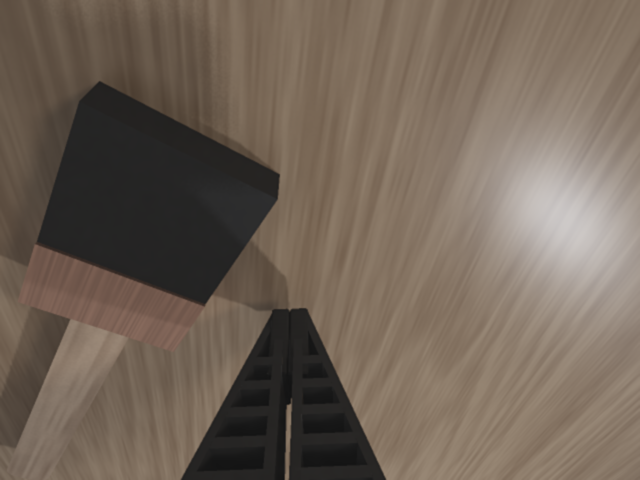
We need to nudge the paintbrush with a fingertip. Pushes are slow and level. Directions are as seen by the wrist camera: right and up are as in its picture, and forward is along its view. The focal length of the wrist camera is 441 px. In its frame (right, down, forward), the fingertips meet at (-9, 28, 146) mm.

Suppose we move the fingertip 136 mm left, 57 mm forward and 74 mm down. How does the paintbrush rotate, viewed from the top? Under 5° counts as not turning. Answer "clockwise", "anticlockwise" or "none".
clockwise

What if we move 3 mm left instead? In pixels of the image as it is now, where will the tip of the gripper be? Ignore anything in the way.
(283, 324)

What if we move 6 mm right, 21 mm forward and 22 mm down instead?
(311, 373)

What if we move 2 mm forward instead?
(291, 323)
